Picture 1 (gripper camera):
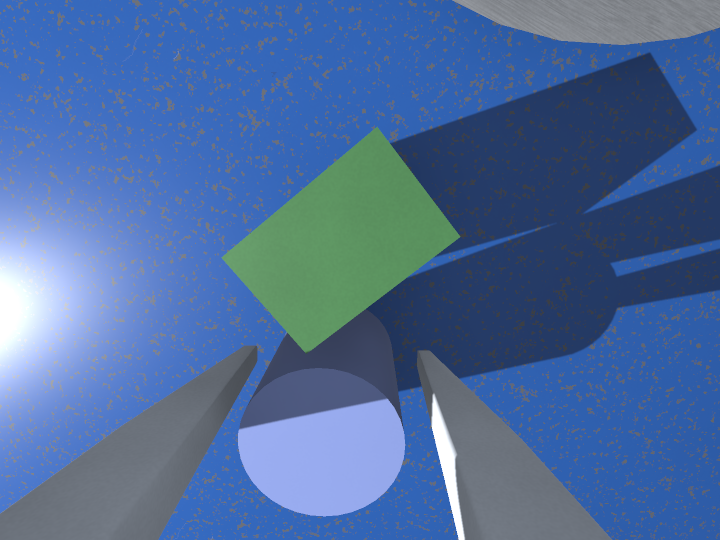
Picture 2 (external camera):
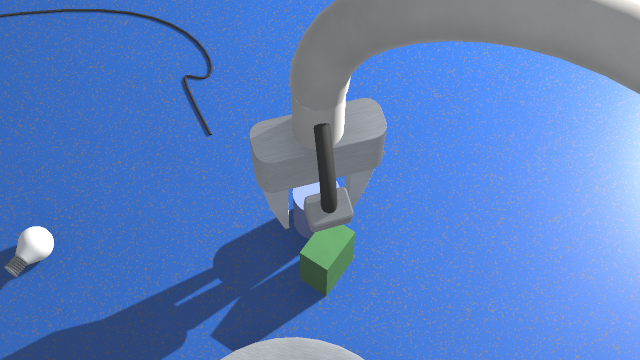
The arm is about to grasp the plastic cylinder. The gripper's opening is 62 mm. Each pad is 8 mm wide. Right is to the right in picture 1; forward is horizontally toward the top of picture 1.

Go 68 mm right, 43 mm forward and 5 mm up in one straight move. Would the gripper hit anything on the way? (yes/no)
yes
